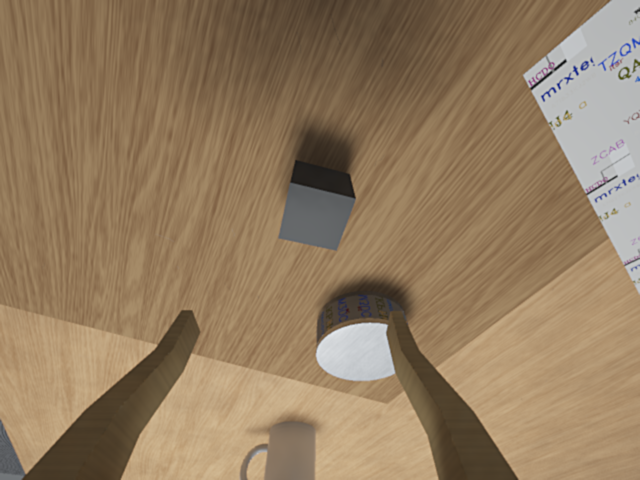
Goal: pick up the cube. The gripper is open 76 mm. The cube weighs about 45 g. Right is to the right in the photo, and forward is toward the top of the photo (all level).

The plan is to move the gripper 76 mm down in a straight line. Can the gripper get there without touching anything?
Yes
